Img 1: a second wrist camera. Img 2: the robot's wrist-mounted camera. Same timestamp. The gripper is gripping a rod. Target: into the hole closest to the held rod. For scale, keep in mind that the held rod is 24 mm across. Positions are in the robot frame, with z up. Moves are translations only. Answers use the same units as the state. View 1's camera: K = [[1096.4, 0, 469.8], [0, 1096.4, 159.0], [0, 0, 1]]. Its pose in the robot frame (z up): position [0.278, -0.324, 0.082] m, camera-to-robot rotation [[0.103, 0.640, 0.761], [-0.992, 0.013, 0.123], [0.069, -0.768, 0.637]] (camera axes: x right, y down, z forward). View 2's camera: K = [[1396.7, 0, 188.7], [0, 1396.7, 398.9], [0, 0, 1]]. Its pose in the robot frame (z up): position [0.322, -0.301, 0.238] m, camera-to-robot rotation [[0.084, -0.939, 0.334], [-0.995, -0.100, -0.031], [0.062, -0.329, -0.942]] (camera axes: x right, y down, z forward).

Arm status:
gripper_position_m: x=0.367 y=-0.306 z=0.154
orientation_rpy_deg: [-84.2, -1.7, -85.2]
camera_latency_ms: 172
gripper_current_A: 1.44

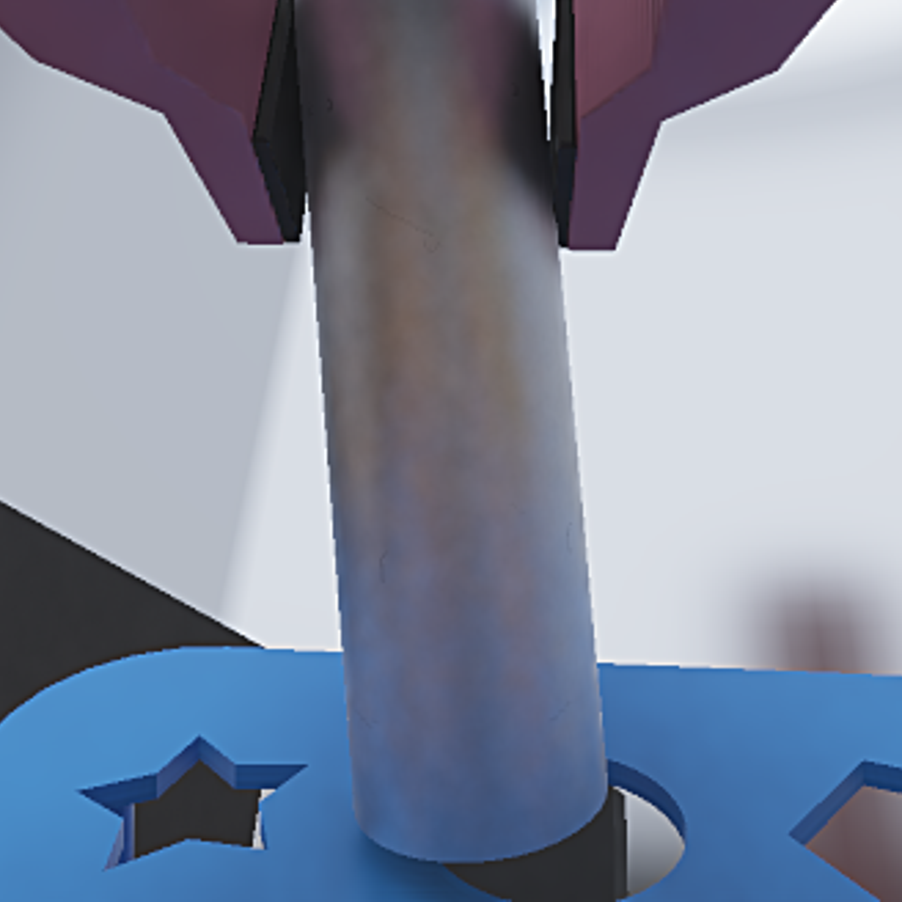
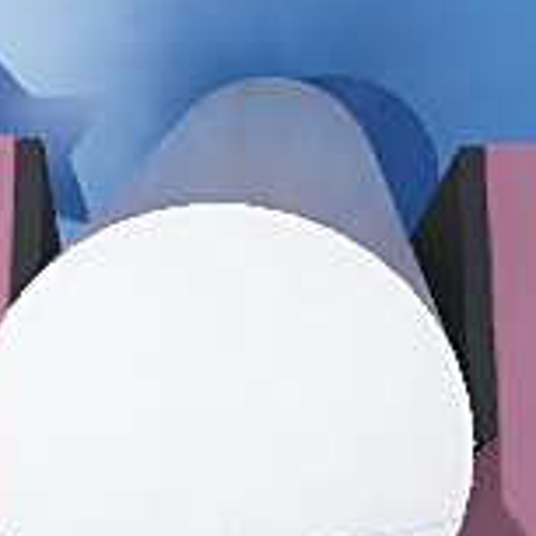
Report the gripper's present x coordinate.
0.367
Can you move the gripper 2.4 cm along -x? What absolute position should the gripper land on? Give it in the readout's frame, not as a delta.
x=0.343 y=-0.306 z=0.154
